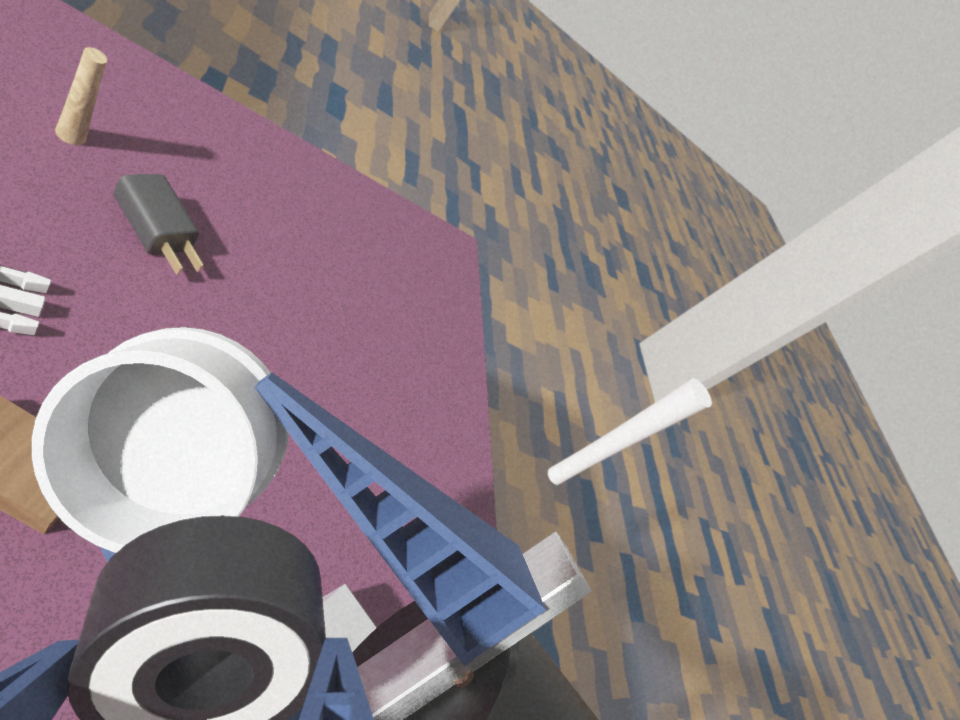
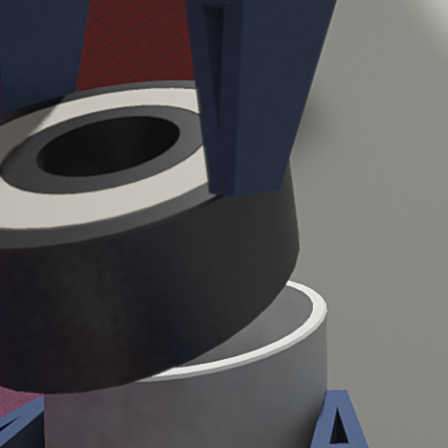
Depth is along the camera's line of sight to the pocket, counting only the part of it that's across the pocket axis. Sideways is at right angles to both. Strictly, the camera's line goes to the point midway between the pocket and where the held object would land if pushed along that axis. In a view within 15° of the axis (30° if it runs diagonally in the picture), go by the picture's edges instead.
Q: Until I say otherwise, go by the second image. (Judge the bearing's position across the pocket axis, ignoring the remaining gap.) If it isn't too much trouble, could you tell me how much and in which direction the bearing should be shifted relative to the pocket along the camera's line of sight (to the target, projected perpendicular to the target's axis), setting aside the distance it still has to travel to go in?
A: 24.0 mm away from the camera
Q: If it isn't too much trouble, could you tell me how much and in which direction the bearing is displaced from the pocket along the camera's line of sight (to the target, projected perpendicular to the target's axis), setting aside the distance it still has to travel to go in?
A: 24.0 mm toward the camera
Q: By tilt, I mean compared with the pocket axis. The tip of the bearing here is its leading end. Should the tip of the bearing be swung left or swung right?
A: It should be swung left.
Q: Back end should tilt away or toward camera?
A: away
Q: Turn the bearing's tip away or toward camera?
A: toward
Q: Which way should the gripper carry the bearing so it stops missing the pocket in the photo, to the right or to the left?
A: It should carry it to the right.
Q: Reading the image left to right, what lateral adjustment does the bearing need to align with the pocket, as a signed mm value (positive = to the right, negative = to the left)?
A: +6.3 mm
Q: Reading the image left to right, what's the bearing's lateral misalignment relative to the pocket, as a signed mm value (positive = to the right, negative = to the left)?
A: -6.3 mm
